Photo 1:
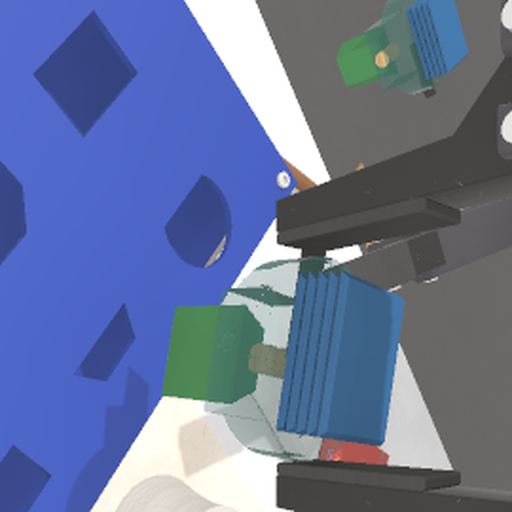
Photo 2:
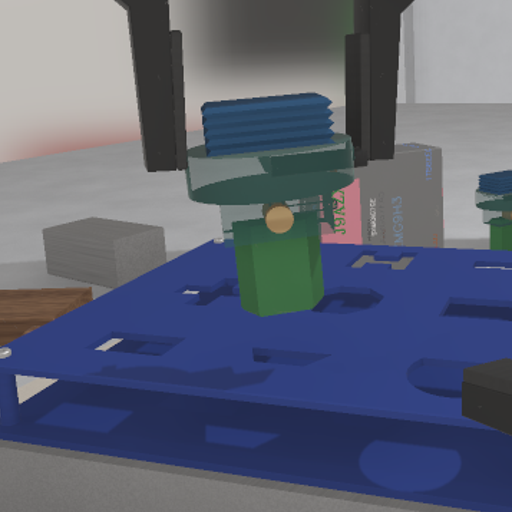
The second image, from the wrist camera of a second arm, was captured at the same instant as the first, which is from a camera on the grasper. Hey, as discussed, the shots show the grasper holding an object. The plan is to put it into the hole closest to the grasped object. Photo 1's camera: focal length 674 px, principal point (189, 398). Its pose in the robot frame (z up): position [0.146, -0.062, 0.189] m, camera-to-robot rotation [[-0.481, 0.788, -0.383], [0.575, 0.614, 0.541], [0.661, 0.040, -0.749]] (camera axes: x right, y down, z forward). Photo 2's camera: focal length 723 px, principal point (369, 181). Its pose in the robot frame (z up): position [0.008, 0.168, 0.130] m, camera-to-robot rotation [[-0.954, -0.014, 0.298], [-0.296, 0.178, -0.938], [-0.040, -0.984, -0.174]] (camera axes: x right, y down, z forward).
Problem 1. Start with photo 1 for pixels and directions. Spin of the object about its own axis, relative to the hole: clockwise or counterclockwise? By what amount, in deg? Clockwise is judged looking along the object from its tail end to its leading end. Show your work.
Across its leading end, its midline runs from (172, 393) to (185, 314)
Matched to the hole, that would run from (158, 385) to (198, 323)
So it's rolled about 30° counterclockwise
Final answer: 30° counterclockwise

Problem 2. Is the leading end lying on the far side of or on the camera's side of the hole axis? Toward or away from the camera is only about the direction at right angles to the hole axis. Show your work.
Photo 1: leading end at (178, 353), hole at (110, 348)
Photo 2: leading end at (285, 308), hole at (285, 357)
Let g be the gap along the axis, d the offset away from photo 1's camera, and s the offset downward in photo 1
s ≈ 1.5 mm
In photo 1 it looks 15.7 mm out along the axis: 0.57 g + 0.82 d - 0.01 s = 15.7
In photo 2 it looks 11.6 mm out along the axis: 0.92 g - 0.38 d - 0.11 s = 11.6
Solving: g = 16.1 mm, d = 8.0 mm
Final answer: Far side

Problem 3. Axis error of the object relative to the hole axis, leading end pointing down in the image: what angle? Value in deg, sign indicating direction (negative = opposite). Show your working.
Leading end at (178, 353)
50 mm back along its center line: (364, 363)
If it were straight, that would be at (363, 351)
The difference has a component of 12.0 px down in the image
At about 5.67 px/mm, that's 12.0 / 5.67 = 2.1 mm
Its tail end leans asin(2.1 / 50) = 2° that way, so its leading end points up in the image
Final answer: -2

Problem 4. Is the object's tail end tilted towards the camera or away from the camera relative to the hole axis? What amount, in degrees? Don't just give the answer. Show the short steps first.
If it were straight, the object would be seen about 40° from end-on
It's seen about 41° from end-on
Its tail end leans 41 - 40 = 1° away from the camera, so its leading end points towards the camera
Final answer: 1° away

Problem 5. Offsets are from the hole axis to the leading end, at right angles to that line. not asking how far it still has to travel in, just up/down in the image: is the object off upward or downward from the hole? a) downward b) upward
a

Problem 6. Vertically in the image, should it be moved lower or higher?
Higher

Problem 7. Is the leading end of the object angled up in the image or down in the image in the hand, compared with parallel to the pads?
Up
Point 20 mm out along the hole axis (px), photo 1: (162, 347)
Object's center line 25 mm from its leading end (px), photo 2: (275, 208)
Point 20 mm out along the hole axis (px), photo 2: (280, 282)
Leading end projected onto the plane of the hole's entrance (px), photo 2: (289, 370)
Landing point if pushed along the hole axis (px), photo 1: (137, 354)
